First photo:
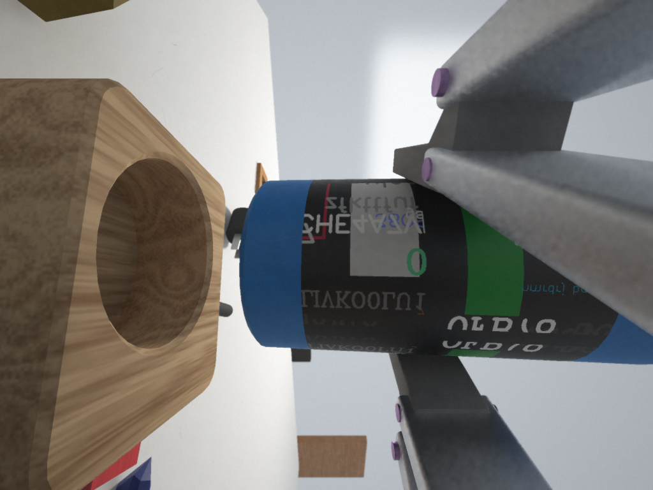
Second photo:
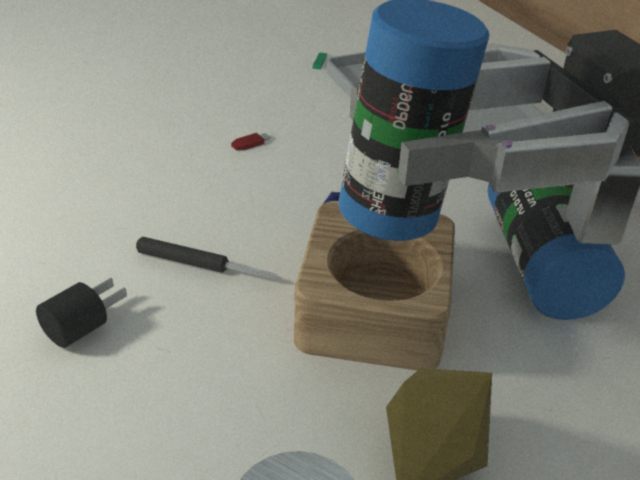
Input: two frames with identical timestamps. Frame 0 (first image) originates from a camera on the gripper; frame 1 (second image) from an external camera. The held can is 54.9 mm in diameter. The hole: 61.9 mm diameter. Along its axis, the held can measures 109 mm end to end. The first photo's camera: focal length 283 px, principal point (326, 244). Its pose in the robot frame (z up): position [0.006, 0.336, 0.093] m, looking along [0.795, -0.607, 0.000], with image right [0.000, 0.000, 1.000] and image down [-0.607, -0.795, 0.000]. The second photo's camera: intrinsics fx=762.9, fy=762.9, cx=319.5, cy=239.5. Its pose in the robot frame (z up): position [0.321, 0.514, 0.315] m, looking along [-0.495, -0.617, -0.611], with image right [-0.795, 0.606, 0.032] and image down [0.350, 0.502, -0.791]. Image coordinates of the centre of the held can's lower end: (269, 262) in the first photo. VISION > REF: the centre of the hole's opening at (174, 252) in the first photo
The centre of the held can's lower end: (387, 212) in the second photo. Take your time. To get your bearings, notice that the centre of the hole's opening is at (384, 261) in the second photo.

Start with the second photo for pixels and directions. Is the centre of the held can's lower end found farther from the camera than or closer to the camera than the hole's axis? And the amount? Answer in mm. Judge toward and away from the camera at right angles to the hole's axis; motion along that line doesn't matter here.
3 mm farther
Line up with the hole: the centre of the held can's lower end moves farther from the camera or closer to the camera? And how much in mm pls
3 mm closer
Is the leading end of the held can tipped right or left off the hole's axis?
Left
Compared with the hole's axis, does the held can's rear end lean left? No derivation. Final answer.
No
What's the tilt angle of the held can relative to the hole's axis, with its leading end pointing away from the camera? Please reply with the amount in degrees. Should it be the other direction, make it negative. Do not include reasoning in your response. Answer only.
-1.3
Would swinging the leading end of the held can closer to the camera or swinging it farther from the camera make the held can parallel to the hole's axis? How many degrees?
1.3 deg farther
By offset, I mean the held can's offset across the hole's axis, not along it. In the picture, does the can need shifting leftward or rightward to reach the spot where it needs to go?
It needs shifting rightward.
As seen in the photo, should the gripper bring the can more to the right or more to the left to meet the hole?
It should bring it more to the right.
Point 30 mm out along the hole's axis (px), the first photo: (262, 252)
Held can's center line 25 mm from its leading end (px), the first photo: (341, 263)
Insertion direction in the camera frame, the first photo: [-1.00, 0.00, 0.00]
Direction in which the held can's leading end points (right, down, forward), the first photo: [-0.99, -0.01, 0.10]
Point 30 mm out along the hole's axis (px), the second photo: (389, 219)
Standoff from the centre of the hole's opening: 32 mm
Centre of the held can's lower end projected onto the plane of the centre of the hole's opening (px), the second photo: (382, 258)
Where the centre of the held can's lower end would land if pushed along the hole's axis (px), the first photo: (175, 262)
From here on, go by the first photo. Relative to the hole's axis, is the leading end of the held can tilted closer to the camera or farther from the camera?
Farther
